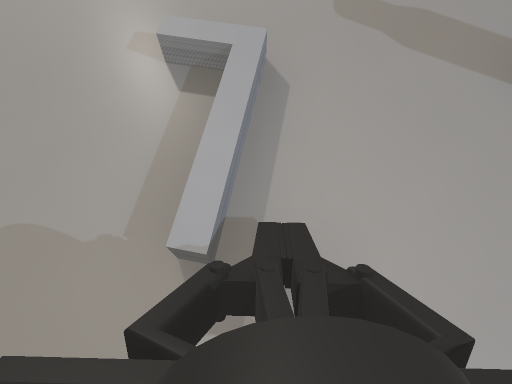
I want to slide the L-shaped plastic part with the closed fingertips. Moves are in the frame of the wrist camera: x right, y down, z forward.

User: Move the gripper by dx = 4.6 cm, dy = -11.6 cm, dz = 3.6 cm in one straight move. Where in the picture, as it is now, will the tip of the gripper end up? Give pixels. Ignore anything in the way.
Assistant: [361, 12]

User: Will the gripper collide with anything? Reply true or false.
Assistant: false

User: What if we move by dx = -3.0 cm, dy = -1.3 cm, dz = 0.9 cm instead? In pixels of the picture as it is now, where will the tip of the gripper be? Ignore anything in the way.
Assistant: [214, 205]
